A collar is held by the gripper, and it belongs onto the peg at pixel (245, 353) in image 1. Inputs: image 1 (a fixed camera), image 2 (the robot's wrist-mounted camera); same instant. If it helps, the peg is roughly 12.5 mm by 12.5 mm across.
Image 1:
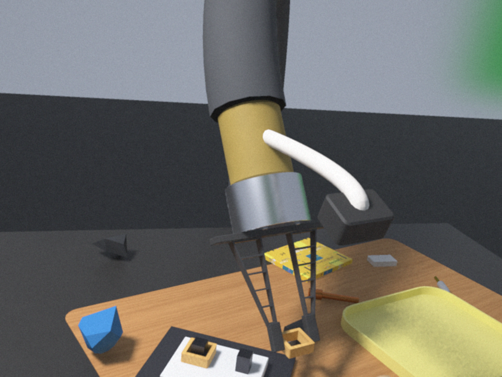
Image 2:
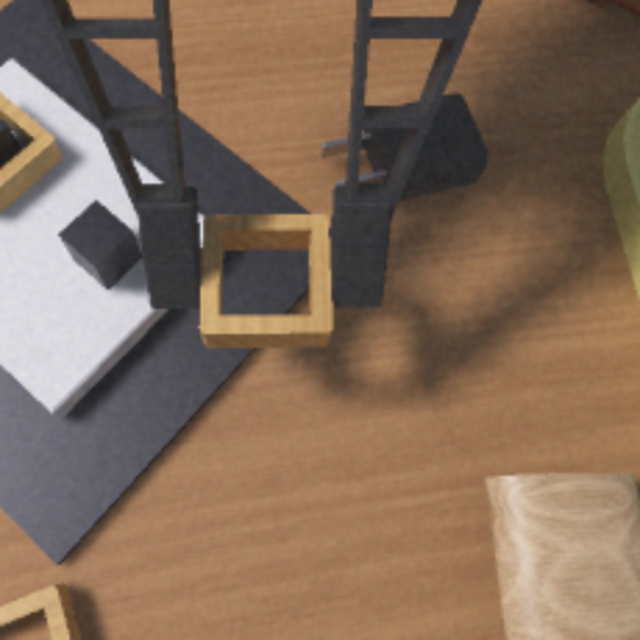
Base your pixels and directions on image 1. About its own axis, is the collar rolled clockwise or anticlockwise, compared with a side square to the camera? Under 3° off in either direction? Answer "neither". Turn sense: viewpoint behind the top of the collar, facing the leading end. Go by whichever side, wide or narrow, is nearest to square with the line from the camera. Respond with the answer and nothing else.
Anticlockwise
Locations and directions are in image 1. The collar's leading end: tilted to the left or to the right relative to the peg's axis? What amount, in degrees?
Right, 3°
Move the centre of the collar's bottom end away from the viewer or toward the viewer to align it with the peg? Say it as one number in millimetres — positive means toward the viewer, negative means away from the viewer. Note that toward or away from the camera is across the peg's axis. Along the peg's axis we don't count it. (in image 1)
7.9
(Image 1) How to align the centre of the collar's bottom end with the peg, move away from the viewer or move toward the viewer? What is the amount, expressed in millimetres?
Toward, 7.9 mm
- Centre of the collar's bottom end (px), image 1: [294, 347]
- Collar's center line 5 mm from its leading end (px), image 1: [294, 342]
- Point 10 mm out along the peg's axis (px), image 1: [246, 344]
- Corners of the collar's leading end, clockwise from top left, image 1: [274, 342], [298, 336], [314, 352], [288, 359]
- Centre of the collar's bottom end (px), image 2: [266, 289]
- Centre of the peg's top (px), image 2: [95, 232]
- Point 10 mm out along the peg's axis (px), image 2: [86, 213]
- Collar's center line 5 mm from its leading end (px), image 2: [266, 280]
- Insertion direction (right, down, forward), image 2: [-0.05, 0.35, 0.93]
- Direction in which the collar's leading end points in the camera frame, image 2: [-0.01, 0.38, 0.92]
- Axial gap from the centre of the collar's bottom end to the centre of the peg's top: 9.4 mm
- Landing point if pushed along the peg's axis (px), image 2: [265, 303]
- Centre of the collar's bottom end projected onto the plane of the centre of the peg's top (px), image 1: [292, 356]
